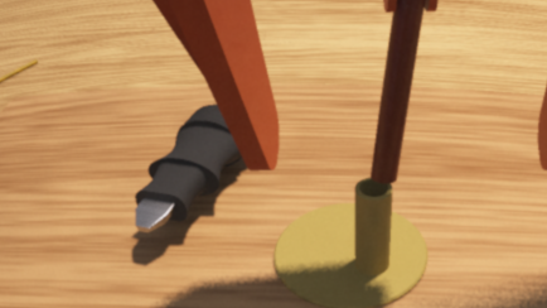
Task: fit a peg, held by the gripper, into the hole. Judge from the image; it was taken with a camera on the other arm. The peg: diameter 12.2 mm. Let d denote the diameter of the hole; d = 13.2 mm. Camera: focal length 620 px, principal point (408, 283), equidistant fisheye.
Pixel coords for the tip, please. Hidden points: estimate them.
(383, 177)
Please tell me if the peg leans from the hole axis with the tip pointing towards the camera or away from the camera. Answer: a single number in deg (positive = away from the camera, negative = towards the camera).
-8.6
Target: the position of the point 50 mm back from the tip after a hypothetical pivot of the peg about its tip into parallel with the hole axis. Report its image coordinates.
(387, 78)
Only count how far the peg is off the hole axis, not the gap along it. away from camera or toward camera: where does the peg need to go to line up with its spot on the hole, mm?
toward camera, 4.1 mm
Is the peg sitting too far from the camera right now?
Yes
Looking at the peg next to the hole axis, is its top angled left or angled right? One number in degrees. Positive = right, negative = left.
+5.4
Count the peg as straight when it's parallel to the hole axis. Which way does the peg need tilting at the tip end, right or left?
Right
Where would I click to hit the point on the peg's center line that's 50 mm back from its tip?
(399, 72)
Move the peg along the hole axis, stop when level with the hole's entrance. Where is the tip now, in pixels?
(383, 182)
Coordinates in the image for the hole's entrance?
(373, 187)
